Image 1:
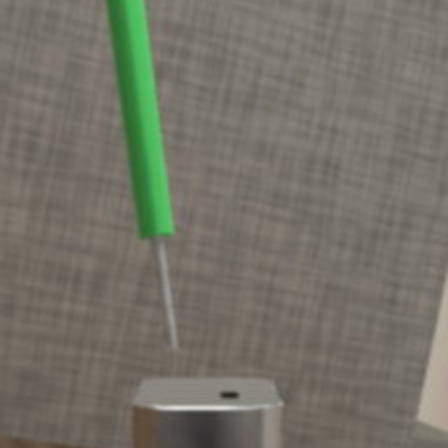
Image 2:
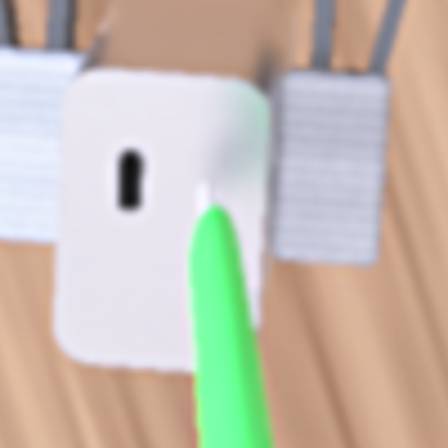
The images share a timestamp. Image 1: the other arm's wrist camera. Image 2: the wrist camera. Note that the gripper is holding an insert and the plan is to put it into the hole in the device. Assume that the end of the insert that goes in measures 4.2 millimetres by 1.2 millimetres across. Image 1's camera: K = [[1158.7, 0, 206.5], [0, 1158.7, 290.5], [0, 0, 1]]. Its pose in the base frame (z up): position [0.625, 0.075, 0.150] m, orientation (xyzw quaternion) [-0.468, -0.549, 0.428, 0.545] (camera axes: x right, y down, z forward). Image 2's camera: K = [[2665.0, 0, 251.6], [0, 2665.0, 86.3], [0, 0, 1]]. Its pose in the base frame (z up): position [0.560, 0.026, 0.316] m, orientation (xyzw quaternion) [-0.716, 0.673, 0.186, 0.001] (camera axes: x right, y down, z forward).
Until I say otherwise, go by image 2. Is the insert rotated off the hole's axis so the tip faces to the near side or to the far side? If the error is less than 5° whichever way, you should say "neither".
neither
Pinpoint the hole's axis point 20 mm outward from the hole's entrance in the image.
[95, 267]
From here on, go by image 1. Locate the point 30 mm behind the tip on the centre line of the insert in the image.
[134, 73]
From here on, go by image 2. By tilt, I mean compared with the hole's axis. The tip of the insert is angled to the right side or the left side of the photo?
It is angled to the left side.
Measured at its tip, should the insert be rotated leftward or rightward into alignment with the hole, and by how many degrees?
Rightward, 8°
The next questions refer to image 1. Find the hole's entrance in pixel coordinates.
[229, 395]
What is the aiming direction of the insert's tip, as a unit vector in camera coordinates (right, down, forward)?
[0.13, 0.99, 0.00]
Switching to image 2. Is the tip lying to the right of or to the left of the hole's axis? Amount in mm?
Right, 5.9 mm
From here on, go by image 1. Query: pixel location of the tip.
[171, 349]
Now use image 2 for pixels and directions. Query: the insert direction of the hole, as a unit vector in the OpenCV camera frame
[0.07, -0.26, 0.96]
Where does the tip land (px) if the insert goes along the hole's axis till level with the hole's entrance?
[213, 183]
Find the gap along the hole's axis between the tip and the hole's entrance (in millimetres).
5.0 mm
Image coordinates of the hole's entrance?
[130, 181]
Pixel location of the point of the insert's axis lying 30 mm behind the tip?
[228, 376]
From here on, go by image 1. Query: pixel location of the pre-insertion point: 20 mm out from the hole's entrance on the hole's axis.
[229, 209]
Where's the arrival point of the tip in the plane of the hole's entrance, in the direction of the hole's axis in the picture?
[171, 395]
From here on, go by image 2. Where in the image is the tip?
[207, 203]
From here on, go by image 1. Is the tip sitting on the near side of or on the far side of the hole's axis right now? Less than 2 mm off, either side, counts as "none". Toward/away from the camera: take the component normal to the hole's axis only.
none
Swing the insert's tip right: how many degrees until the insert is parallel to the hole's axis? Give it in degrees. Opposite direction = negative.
-8
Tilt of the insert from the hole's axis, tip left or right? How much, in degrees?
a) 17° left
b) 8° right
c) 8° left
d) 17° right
b
